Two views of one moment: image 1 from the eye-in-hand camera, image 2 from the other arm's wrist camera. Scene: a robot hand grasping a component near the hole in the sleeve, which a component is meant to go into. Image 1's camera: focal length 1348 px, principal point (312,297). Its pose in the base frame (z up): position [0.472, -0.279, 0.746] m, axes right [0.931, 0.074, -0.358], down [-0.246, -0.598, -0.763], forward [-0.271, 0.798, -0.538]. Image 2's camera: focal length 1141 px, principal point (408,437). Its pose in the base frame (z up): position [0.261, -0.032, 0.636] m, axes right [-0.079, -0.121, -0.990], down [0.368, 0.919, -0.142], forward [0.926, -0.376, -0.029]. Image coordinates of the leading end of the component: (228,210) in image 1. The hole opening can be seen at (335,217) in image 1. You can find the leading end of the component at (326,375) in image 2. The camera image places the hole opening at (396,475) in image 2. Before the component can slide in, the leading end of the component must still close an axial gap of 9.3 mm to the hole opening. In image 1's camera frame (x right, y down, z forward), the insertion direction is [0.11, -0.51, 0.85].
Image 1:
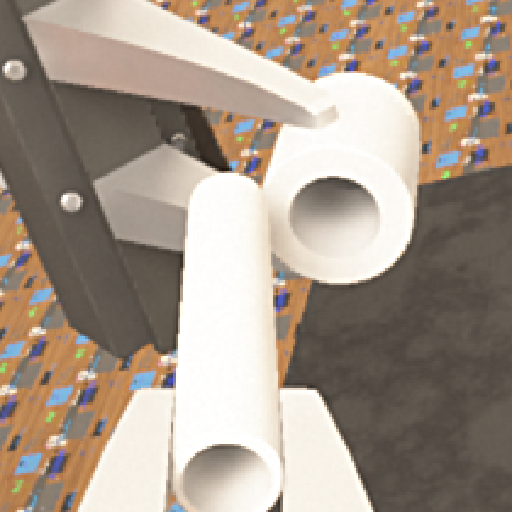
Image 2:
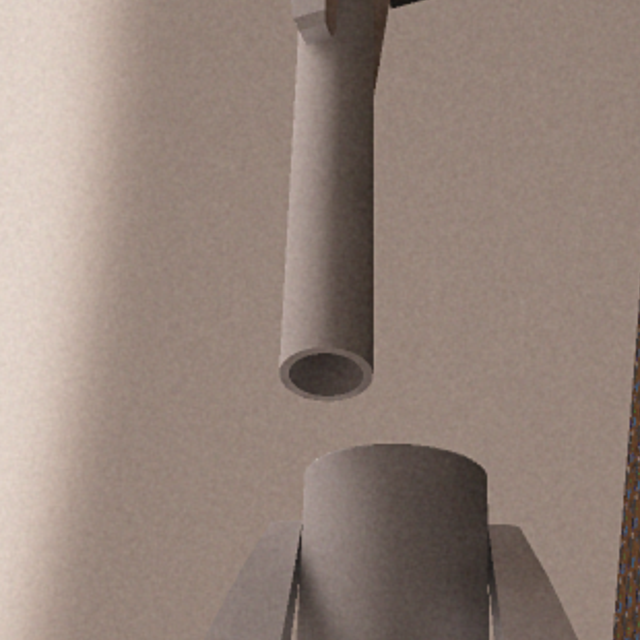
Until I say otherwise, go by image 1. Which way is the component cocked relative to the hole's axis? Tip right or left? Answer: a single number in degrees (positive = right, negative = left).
-8
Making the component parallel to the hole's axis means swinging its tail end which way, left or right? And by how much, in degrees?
8 degrees left
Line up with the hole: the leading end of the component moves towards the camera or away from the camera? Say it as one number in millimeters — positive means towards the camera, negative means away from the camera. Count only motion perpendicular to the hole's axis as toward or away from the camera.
-0.9
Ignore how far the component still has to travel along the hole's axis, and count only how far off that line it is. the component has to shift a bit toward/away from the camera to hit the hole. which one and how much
away, 0.9 mm
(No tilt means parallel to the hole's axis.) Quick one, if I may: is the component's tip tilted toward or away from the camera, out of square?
Away
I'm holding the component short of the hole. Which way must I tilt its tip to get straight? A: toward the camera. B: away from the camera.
A
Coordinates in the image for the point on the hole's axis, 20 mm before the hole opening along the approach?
(322,276)
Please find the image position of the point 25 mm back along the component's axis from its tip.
(228,277)
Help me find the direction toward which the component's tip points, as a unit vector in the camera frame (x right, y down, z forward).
[-0.05, -0.45, 0.89]
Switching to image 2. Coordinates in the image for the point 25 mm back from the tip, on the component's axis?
(330,237)
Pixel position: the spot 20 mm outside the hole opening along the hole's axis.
(398,351)
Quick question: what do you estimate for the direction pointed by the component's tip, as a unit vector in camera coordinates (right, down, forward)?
[0.01, 0.85, -0.53]
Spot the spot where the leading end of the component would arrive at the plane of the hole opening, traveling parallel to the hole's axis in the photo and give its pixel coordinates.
(323,438)
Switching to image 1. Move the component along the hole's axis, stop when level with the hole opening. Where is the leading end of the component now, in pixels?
(237,185)
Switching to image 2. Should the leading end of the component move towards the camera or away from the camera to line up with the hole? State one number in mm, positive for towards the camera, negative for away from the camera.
-13.9
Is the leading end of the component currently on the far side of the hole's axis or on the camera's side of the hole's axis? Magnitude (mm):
13.9 mm to the camera's side
